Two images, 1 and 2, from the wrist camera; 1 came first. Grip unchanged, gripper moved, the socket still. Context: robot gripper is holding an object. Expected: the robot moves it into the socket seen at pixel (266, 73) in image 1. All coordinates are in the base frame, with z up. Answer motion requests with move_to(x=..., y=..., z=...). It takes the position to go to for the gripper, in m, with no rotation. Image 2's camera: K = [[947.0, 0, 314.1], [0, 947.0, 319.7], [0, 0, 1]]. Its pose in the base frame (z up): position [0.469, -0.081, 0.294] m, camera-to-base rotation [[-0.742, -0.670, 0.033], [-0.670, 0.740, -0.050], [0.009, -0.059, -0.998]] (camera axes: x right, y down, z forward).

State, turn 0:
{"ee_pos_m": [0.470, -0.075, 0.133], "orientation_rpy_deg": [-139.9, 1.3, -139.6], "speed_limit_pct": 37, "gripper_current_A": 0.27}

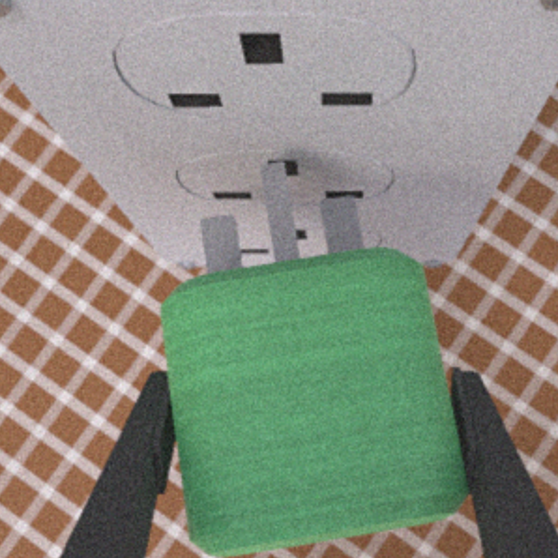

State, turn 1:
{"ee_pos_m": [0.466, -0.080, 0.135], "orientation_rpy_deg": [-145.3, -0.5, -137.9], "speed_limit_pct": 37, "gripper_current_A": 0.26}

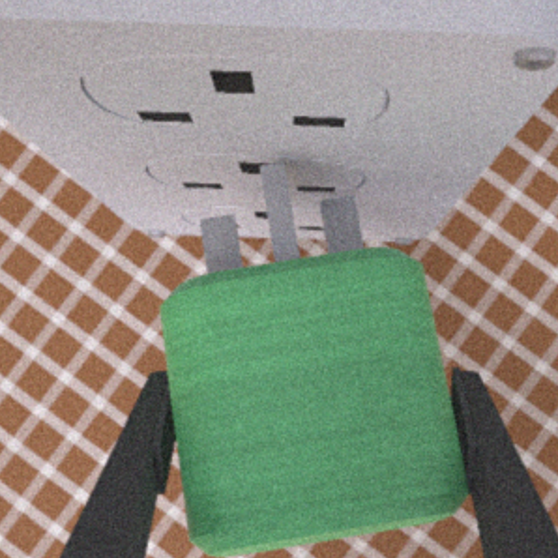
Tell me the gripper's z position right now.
0.135
